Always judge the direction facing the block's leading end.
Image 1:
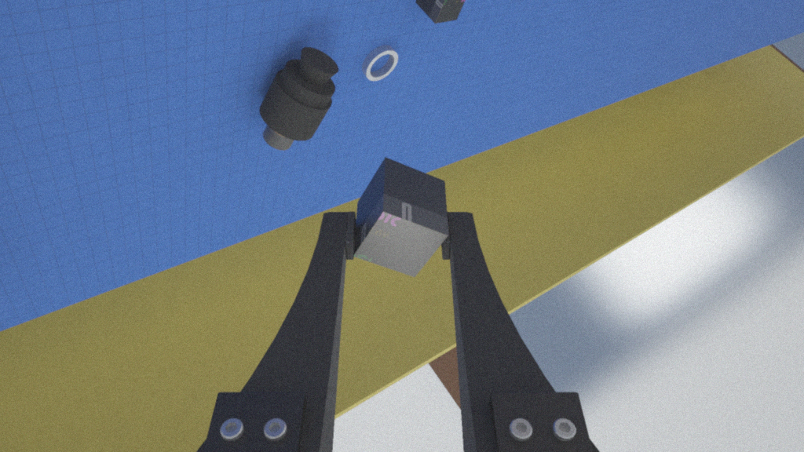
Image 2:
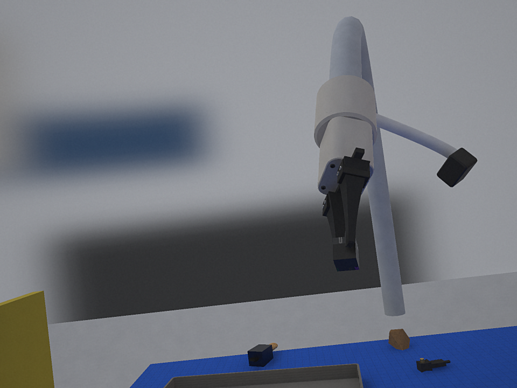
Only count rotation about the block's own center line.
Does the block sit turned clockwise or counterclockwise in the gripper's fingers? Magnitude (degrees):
27° counterclockwise

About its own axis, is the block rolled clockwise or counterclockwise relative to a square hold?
counterclockwise
